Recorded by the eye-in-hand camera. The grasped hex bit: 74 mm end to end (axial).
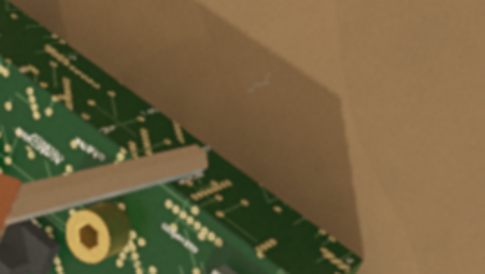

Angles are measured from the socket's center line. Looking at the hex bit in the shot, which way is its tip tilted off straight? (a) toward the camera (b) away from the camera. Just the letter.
a
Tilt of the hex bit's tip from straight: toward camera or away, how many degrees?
Toward, 3°
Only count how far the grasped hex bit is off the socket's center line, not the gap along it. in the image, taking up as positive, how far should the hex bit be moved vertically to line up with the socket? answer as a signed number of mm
-5 mm
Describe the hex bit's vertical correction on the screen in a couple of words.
Move it down
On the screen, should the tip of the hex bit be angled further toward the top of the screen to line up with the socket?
Yes
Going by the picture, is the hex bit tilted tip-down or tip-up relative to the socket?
tip-down
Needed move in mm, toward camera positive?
-30 mm
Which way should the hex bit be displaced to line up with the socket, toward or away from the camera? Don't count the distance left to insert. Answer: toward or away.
away
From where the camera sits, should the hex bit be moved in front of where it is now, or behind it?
behind
